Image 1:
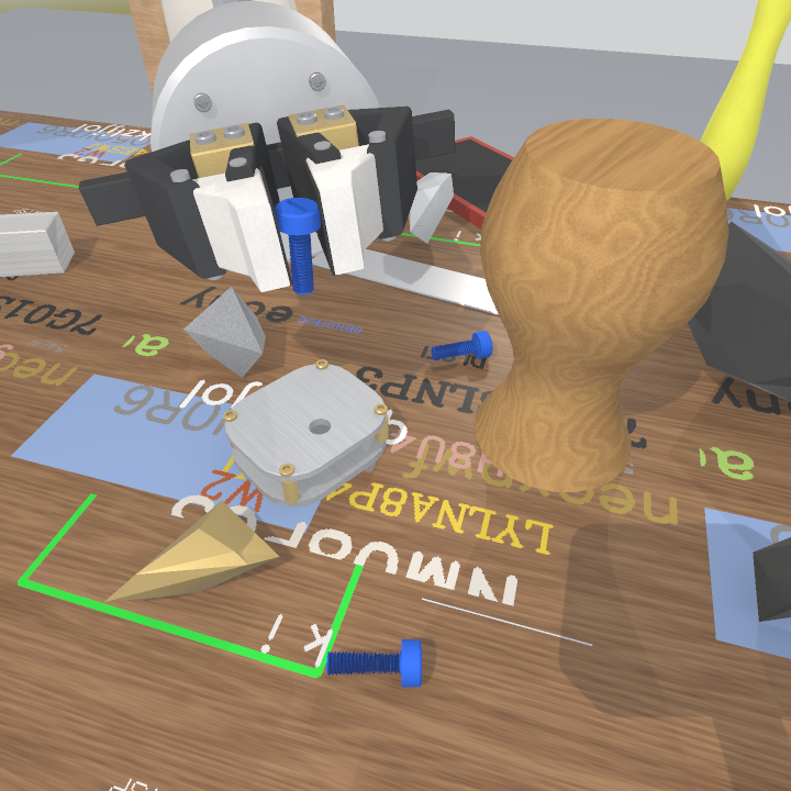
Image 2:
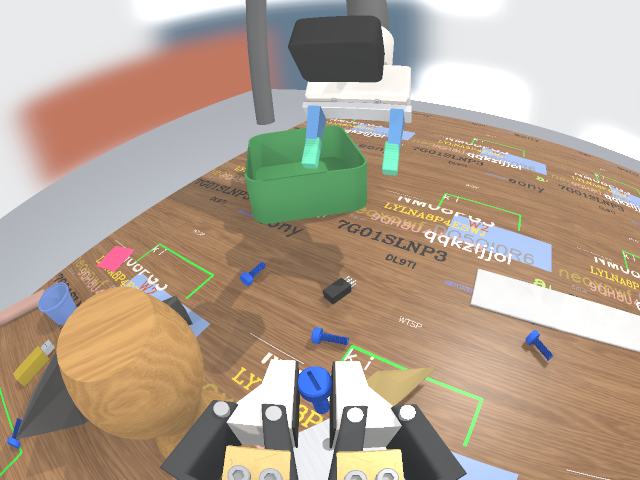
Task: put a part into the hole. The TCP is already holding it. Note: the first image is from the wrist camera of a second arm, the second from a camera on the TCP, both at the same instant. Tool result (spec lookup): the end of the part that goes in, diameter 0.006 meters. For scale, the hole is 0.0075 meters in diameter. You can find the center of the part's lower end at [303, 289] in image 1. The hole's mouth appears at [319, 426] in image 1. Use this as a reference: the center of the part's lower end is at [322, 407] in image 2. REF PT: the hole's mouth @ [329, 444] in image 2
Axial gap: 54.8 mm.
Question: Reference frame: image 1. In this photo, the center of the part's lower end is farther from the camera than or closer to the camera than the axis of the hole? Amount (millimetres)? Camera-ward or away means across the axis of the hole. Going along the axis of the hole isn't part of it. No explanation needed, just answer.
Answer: 0 mm

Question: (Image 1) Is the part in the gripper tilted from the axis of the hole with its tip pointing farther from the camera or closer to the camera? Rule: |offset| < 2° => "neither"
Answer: neither

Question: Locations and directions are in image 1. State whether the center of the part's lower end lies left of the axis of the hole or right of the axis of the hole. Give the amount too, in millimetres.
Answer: 0 mm

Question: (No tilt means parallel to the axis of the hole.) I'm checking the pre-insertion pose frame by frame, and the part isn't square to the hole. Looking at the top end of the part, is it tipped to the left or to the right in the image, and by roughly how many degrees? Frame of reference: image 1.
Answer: To the right, about 2.6°
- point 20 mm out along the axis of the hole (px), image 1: [314, 382]
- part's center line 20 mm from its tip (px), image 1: [298, 222]
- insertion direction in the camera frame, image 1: [0.00, 0.73, 0.68]
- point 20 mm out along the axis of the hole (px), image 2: [327, 433]
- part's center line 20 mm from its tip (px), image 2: [315, 386]
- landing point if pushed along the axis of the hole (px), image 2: [328, 444]
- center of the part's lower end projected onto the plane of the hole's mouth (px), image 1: [321, 426]

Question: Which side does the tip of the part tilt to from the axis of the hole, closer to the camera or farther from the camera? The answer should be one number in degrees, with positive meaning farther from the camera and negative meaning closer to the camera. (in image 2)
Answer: 0.4
